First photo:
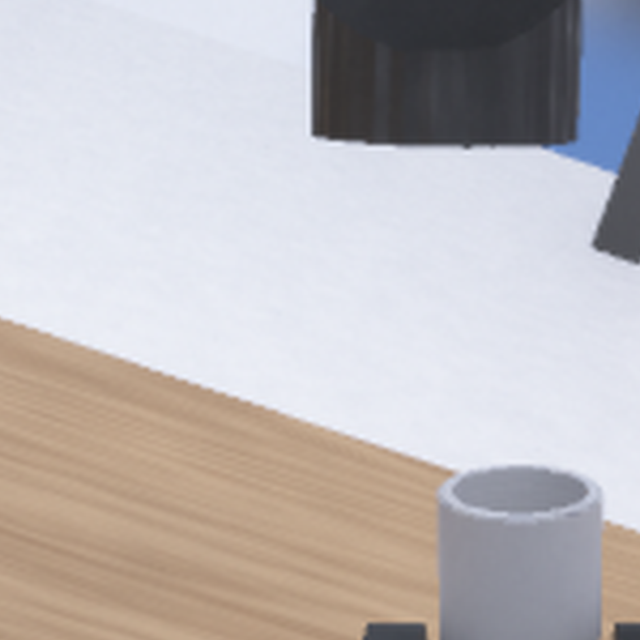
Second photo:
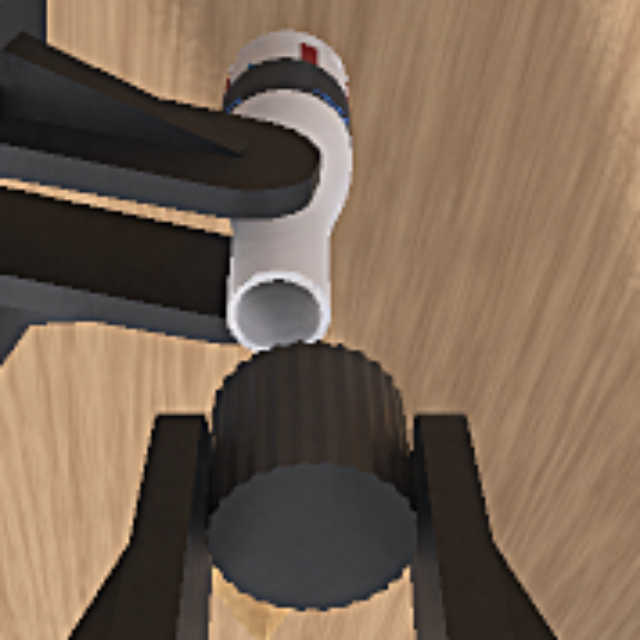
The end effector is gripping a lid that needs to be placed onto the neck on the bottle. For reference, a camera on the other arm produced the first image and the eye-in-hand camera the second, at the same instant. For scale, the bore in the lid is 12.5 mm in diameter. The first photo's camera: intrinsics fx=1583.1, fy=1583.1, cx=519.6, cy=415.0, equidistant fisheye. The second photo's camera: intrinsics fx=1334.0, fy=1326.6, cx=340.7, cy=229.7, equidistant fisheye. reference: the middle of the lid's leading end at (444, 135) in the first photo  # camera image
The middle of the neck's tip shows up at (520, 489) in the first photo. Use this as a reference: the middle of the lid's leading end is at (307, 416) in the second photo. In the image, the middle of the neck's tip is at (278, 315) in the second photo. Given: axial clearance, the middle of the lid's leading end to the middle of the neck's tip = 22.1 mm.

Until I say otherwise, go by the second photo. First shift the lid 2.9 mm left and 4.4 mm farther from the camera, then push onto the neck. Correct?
Yes. It's already straight, so go ahead.

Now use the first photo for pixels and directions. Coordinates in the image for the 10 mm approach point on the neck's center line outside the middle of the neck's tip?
(520, 335)

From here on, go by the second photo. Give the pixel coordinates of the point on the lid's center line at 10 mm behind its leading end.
(311, 497)

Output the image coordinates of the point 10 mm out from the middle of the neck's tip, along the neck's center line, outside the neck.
(276, 374)

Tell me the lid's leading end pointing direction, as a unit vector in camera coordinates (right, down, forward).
[-0.05, -0.53, 0.85]

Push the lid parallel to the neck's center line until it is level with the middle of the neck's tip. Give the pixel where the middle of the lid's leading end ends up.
(307, 279)

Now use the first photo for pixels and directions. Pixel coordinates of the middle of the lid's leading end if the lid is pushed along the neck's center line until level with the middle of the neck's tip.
(448, 476)
